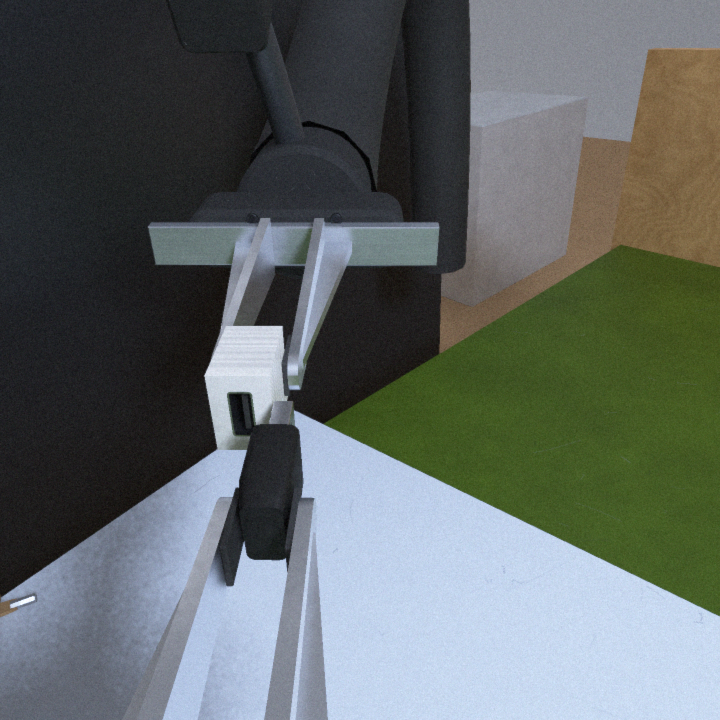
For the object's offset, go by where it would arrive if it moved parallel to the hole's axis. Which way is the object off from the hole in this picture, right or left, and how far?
Right, 10.2 mm
